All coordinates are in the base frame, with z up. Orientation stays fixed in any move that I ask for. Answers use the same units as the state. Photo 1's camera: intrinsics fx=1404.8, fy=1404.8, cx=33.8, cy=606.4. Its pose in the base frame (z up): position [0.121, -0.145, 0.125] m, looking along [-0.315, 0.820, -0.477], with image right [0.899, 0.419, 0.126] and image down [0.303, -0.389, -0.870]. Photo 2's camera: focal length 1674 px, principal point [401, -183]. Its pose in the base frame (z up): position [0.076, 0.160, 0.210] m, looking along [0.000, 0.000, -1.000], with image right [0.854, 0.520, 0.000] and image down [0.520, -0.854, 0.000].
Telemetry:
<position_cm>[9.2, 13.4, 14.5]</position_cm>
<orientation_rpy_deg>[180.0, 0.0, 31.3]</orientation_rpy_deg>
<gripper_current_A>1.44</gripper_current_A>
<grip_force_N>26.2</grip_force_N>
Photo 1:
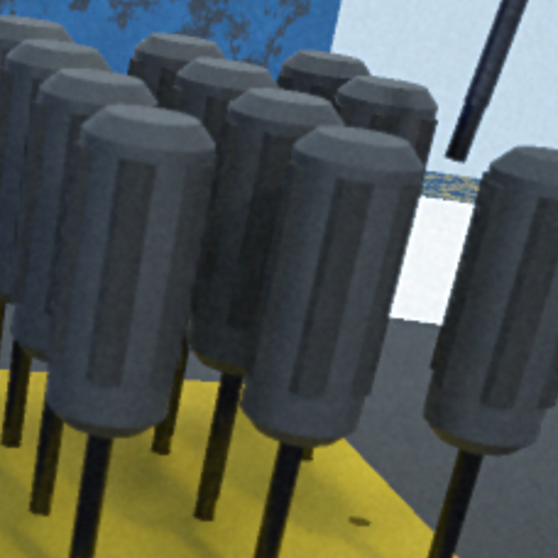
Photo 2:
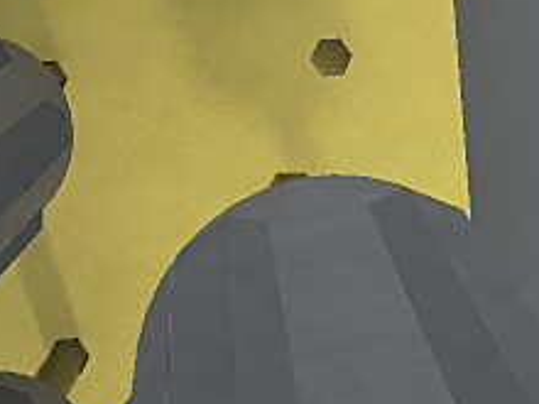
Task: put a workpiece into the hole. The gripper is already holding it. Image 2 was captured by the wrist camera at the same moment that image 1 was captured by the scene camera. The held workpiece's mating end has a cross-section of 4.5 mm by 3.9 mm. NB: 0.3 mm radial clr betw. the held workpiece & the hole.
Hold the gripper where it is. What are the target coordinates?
[9.2, 13.4, 14.5]
